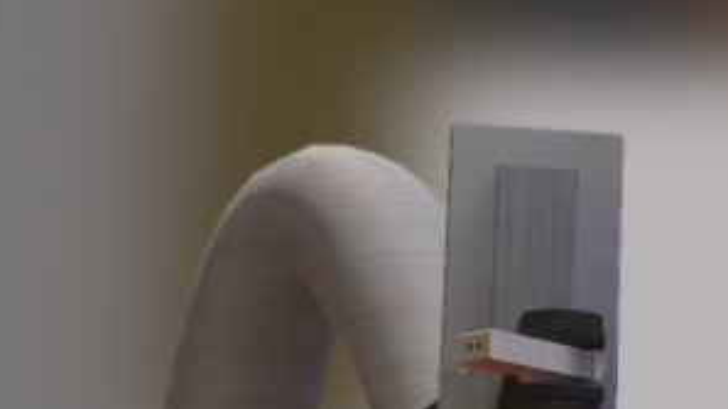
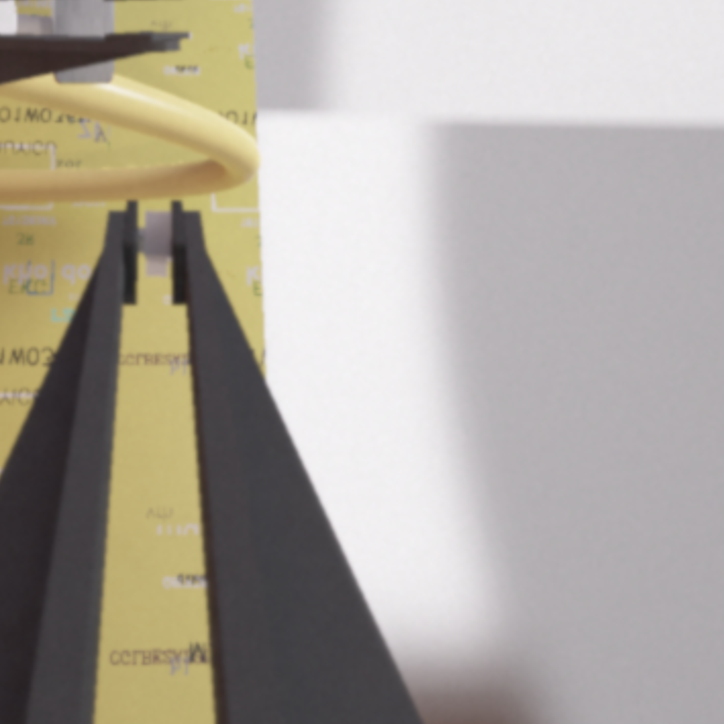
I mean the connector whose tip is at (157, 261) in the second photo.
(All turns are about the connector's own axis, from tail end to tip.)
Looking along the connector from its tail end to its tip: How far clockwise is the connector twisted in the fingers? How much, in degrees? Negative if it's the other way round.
2
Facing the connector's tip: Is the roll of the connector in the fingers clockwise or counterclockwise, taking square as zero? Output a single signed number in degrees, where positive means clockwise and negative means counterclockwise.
-2
